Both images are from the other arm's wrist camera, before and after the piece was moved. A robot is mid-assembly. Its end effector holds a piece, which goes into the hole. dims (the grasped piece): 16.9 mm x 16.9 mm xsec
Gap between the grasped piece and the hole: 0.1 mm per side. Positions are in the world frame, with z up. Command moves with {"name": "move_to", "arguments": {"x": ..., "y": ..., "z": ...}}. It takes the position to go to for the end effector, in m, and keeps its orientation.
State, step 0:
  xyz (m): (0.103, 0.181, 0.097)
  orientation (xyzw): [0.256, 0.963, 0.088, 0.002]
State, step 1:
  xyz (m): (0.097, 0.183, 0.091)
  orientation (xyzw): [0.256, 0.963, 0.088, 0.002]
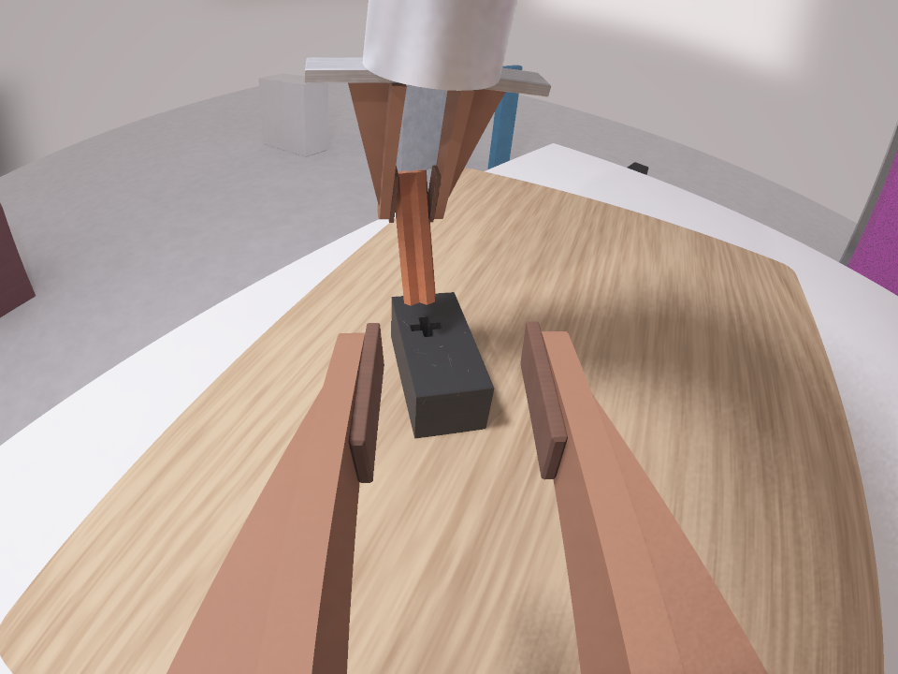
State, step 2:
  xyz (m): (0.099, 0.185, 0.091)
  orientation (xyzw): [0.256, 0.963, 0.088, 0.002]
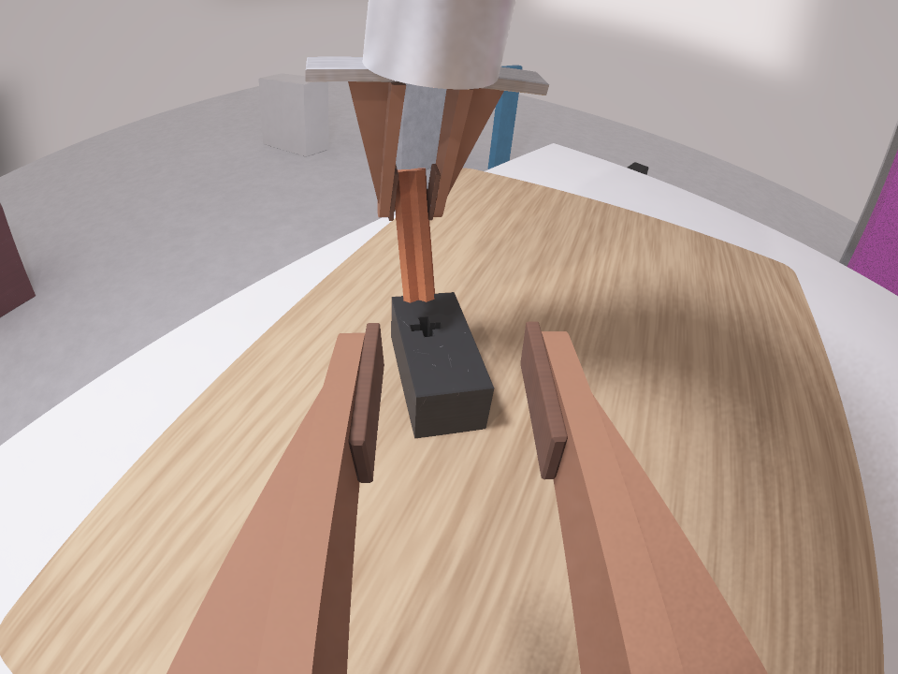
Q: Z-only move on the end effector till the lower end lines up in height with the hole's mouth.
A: {"name": "move_to", "arguments": {"x": 0.099, "y": 0.185, "z": 0.072}}

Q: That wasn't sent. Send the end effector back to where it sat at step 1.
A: {"name": "move_to", "arguments": {"x": 0.097, "y": 0.183, "z": 0.091}}

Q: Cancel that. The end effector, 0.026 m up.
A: {"name": "move_to", "arguments": {"x": 0.099, "y": 0.185, "z": 0.117}}
